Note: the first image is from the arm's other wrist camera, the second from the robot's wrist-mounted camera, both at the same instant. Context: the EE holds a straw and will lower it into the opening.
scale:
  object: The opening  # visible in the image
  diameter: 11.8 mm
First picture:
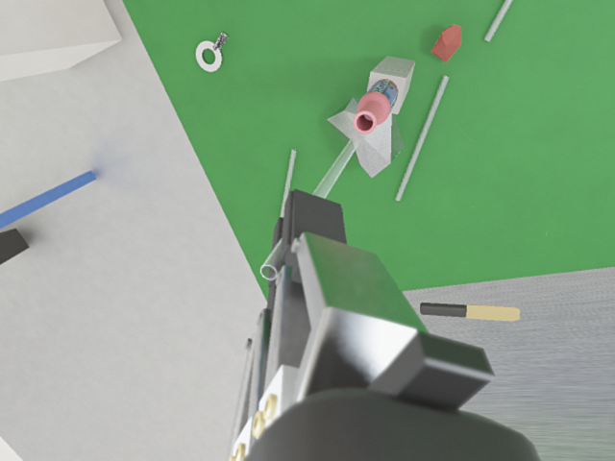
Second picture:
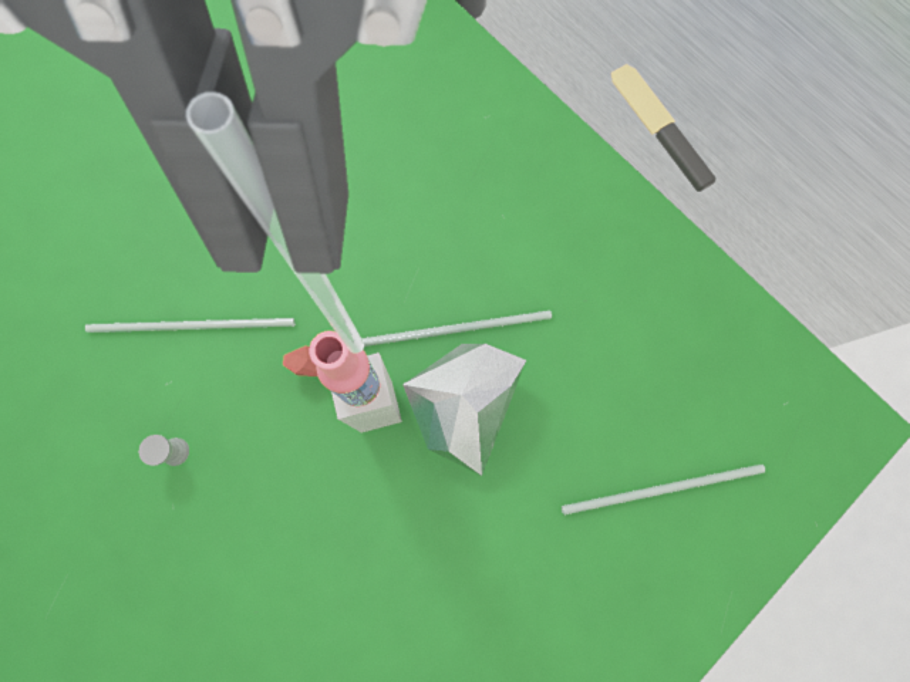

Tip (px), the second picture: [355, 345]
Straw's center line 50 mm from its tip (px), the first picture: [337, 167]
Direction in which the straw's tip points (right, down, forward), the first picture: [0.29, -0.47, 0.83]
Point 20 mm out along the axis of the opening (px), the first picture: [359, 130]
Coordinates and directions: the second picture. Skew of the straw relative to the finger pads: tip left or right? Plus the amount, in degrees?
Right, 0.3°
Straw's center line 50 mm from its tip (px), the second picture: [335, 313]
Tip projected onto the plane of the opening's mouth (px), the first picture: [356, 138]
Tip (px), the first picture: [353, 142]
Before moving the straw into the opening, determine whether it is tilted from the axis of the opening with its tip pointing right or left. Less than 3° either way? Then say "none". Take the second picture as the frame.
none
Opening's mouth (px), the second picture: [328, 350]
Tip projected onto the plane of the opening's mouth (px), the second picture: [358, 350]
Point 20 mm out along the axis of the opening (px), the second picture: [320, 339]
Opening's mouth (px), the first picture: [364, 122]
